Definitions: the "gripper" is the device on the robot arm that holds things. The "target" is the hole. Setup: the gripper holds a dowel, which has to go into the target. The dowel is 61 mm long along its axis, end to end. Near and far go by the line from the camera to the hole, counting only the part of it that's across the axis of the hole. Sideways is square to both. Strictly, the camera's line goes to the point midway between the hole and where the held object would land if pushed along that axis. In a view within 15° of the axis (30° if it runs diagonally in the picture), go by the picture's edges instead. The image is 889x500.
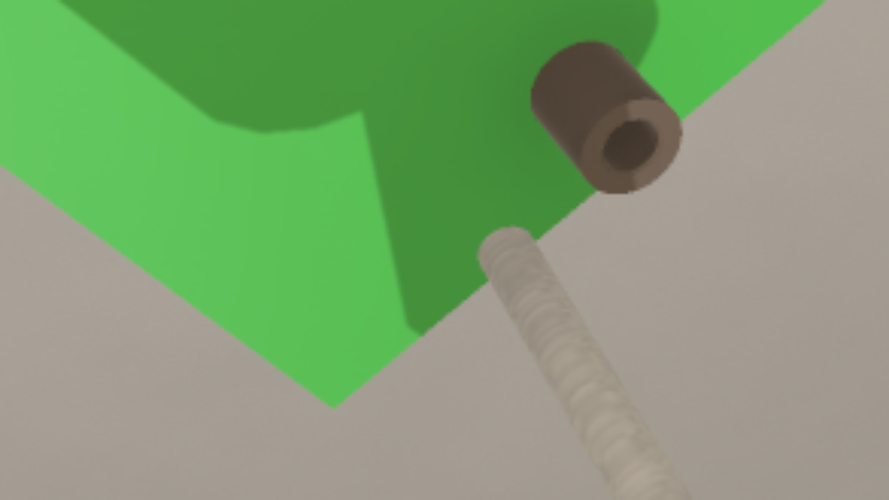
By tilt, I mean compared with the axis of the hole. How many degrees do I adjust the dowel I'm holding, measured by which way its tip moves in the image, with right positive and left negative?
-3°

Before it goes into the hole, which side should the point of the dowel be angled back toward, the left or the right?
It should be angled back toward the left.

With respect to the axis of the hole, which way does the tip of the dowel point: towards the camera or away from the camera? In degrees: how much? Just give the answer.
Away, 2°
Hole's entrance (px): [632, 147]
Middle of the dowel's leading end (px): [505, 250]
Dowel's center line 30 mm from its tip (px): [644, 485]
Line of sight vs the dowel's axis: 41°
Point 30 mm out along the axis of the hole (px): [808, 348]
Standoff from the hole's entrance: 1.8 mm
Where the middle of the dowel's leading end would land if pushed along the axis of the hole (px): [497, 238]
